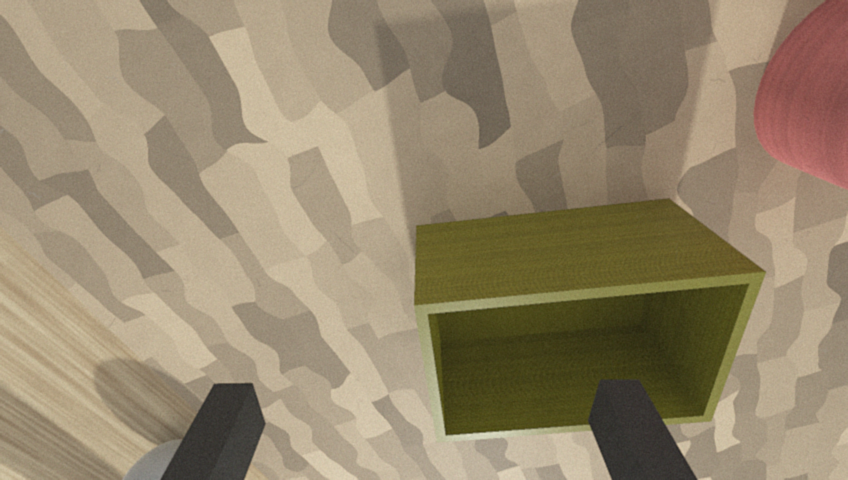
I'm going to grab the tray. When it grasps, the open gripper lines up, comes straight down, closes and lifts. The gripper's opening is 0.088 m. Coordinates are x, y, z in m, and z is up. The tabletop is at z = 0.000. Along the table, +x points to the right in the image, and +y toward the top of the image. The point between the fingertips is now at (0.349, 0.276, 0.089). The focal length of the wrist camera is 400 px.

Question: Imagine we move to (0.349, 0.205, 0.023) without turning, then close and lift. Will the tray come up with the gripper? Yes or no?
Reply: No

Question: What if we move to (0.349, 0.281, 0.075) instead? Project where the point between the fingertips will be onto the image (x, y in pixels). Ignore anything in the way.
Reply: (426, 346)

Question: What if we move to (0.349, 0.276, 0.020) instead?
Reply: (424, 259)
